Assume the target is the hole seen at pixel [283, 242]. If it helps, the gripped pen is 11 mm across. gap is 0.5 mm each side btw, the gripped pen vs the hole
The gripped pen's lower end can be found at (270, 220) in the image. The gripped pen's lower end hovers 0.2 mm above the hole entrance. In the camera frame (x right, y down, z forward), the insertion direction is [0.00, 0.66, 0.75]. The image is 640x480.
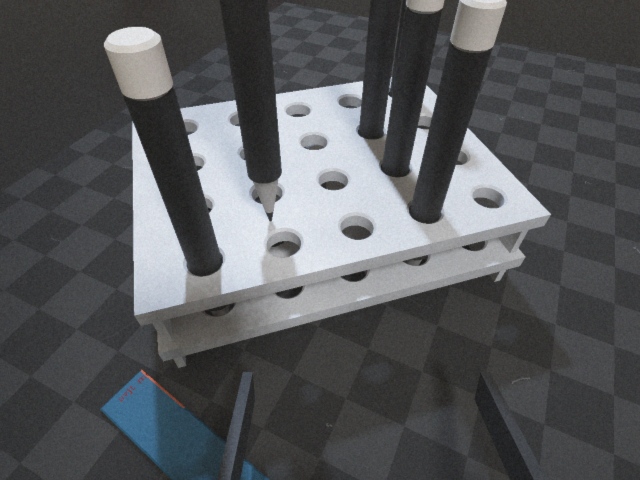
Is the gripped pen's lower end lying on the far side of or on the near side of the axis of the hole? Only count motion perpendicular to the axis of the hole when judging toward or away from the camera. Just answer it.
far side
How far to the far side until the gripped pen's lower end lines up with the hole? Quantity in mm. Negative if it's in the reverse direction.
-11
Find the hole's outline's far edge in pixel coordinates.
(282, 229)
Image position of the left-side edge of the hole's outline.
(266, 244)
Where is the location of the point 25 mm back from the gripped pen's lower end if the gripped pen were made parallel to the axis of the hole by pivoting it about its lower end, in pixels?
(263, 164)
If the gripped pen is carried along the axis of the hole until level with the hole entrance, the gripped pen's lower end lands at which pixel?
(270, 220)
